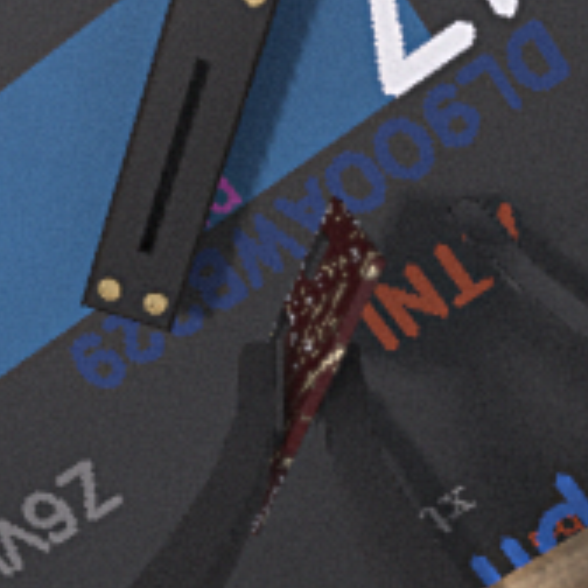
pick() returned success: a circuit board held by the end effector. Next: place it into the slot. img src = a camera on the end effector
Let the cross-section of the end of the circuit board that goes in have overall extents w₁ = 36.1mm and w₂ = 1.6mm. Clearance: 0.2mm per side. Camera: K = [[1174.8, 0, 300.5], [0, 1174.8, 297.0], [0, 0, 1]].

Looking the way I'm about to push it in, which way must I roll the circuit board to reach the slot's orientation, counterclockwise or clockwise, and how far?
Counterclockwise, 6°.
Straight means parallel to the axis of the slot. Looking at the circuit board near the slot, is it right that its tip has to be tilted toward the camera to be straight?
Yes
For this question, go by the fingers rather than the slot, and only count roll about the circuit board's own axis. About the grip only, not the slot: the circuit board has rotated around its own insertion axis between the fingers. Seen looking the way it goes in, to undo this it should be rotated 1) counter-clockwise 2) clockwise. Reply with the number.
1
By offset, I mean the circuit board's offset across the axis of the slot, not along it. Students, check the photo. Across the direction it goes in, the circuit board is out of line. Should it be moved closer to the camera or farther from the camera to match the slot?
Closer
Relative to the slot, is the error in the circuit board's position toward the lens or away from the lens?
Away from the lens
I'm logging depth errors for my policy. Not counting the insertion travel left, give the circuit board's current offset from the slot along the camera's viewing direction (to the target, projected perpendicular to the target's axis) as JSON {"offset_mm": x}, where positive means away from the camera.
{"offset_mm": 14.9}
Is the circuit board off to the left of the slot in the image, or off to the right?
It's off to the right.
